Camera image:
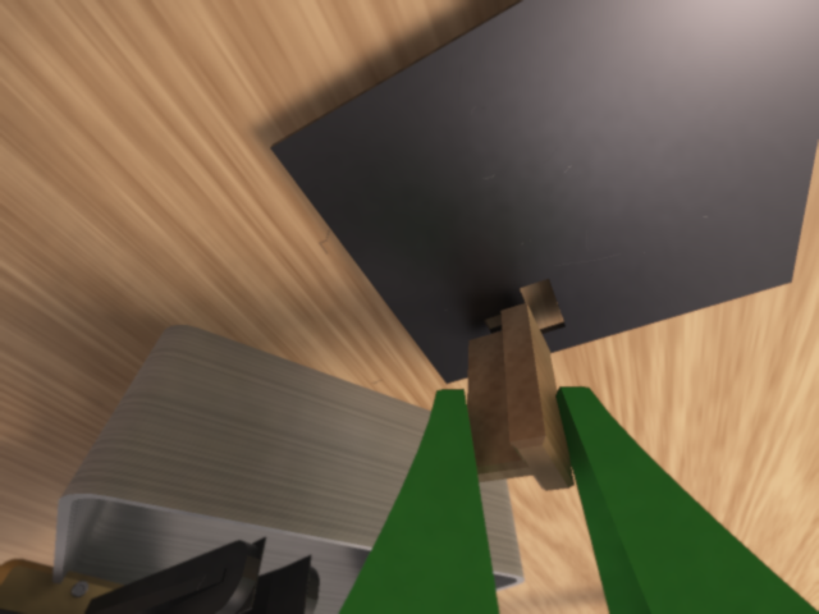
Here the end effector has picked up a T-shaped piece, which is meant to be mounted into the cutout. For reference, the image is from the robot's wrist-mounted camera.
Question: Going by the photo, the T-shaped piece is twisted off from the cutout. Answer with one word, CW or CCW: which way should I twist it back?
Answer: CW
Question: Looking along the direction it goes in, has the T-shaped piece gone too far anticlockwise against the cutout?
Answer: Yes
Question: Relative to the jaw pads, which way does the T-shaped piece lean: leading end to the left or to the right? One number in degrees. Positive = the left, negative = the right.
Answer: -9
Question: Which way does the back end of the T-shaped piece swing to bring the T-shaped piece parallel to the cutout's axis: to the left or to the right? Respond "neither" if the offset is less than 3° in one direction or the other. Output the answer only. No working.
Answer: Right
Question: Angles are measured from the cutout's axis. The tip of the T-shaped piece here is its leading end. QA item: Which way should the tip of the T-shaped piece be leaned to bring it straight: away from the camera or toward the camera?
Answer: The tip should be leaned 5° toward the camera.
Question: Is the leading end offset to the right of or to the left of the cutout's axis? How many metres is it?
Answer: 0.0057 m left
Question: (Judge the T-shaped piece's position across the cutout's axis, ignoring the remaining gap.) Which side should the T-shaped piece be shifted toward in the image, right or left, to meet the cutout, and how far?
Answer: Right, 5.7 mm
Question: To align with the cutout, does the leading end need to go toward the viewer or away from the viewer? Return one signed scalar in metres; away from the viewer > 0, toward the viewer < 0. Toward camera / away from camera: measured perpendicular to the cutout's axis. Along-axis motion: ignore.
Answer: -0.0022
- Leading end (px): (504, 335)
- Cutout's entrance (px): (521, 315)
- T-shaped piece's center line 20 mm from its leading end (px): (508, 394)
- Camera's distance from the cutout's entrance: 11.2 cm
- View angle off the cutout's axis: 46°
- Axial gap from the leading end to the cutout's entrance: 0.0034 m
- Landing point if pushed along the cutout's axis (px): (502, 326)
